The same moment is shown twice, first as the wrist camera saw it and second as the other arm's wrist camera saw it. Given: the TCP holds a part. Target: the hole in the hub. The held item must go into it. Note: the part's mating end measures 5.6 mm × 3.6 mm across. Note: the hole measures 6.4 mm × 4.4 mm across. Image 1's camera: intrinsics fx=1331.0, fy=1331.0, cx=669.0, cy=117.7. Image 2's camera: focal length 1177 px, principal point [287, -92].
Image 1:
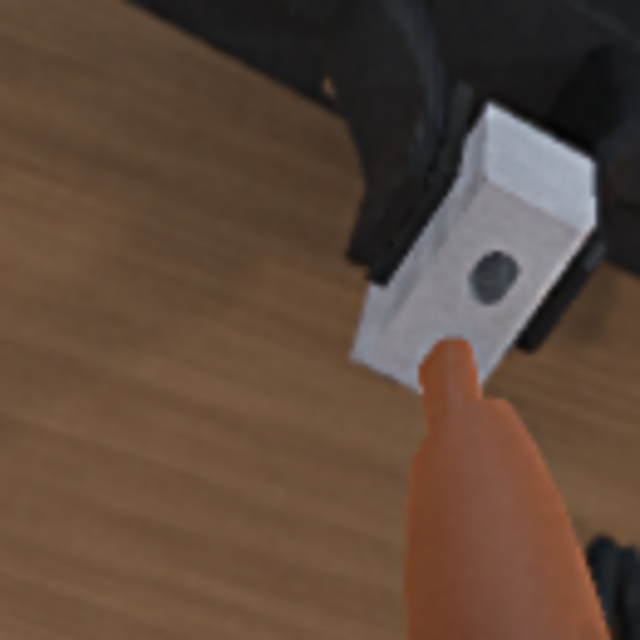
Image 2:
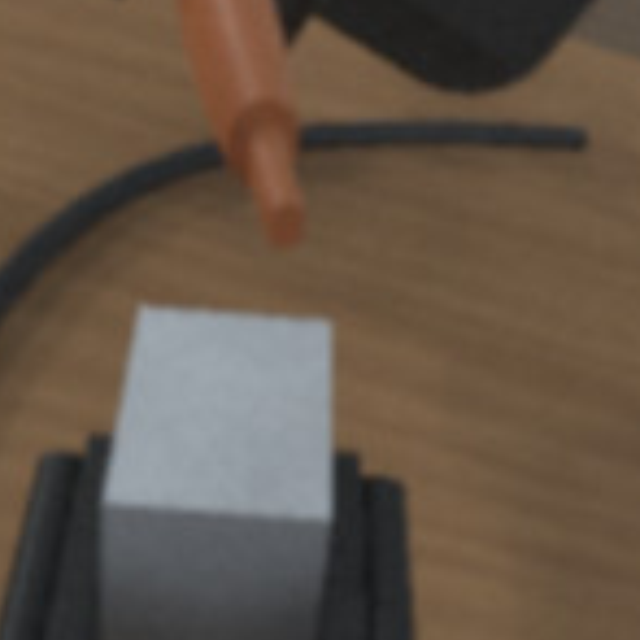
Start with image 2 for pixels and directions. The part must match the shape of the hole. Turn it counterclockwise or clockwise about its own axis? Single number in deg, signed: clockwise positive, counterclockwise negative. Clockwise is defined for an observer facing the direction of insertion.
-3
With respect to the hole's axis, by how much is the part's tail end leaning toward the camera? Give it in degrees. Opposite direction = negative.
0
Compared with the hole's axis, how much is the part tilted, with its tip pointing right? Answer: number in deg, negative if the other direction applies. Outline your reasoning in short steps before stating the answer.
Tip at [286, 227]
30 mm back along its center line: [233, 37]
If it were straight, that would be at [294, 39]
The difference has a component of 61.8 px left
At about 9.09 px/mm, that's 61.8 / 9.09 = 6.8 mm
Its tail end leans asin(6.8 / 30) = 13° that way, so its tip points right
=> +13
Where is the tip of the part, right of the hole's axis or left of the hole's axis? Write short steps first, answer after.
Tip at [286, 227], hole at [220, 406]
Gap along the axis ≈ 18.9 mm
Pushed straight in, it lands at [277, 405]
Its miss has a component of 56.8 px right
Scale that way ≈ 13.64 px/mm
Offset = 56.8 / 13.64 = 4.2 mm
=> right
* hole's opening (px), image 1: [492, 278]
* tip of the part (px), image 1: [444, 359]
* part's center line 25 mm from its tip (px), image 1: [489, 581]
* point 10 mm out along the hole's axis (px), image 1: [487, 331]
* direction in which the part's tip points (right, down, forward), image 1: [-0.27, -0.48, 0.83]
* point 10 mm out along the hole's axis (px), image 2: [230, 304]
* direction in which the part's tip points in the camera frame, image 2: [0.19, 0.46, -0.87]
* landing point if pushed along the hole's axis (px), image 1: [458, 255]
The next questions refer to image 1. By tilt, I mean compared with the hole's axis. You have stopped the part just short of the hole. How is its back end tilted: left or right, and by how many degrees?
Right, 12°
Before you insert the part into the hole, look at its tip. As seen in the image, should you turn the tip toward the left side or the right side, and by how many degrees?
The right side, 12 degrees
